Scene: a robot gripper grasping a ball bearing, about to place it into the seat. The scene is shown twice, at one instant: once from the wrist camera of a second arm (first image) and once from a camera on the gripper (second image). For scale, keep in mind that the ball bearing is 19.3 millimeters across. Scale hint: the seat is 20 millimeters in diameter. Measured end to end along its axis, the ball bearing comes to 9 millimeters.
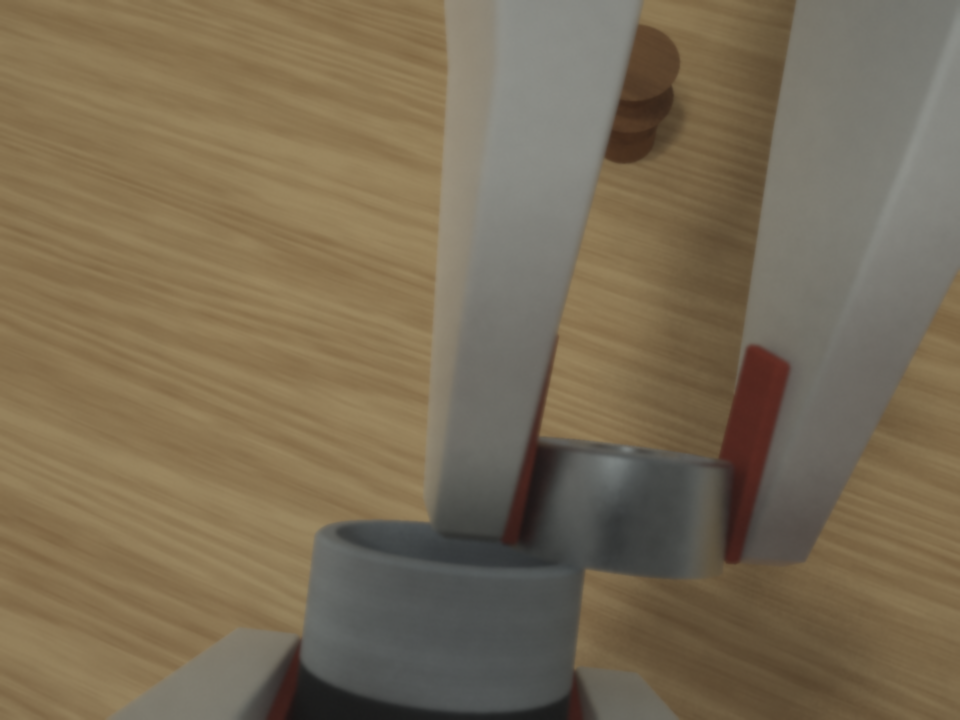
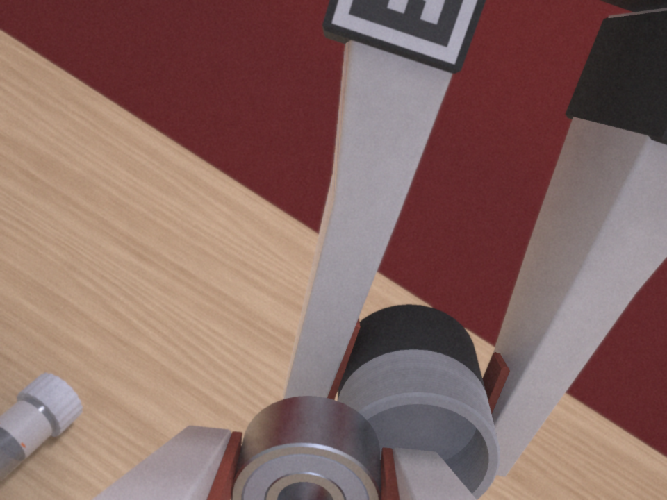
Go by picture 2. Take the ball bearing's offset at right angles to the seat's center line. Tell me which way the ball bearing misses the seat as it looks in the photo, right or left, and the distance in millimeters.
Left, 15 millimeters
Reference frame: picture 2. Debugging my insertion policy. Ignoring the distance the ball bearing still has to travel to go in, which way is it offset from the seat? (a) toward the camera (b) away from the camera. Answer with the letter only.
a
